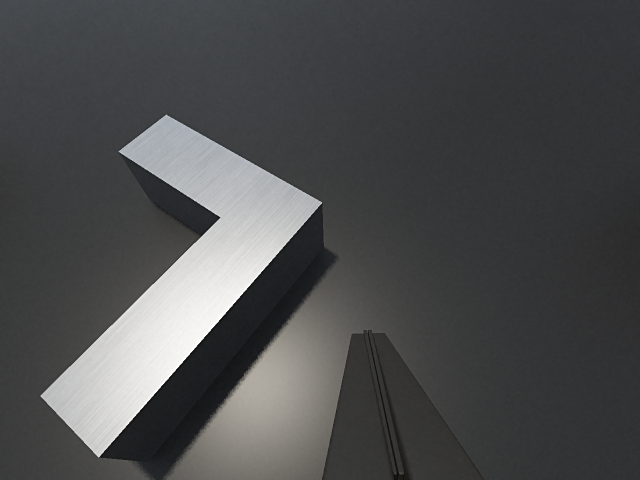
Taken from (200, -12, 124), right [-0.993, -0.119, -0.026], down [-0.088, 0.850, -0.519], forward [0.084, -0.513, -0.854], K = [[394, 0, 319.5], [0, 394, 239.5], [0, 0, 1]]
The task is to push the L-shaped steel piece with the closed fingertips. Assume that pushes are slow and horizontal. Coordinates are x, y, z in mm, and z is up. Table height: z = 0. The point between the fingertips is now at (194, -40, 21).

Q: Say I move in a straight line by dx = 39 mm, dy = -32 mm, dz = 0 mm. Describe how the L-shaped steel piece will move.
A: It slides, and turns counterclockwise by about 20° (seen from above).

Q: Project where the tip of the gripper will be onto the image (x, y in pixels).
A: (247, 239)

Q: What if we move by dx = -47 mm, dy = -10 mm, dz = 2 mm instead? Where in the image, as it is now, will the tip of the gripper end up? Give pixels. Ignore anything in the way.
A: (553, 339)

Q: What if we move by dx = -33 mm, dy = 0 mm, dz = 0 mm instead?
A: (500, 374)
